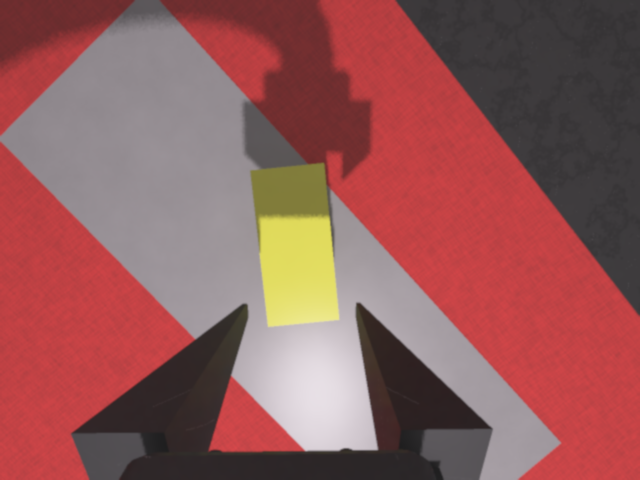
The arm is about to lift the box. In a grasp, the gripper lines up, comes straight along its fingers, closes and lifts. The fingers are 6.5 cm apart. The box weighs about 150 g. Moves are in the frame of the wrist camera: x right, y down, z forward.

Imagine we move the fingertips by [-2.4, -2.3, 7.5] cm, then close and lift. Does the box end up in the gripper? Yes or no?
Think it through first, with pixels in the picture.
Open fingertips: [242, 261] and [317, 261]
Their height above the table: 5.7 cm
Way in: a finger hits the box at [317, 281].
Answer: No
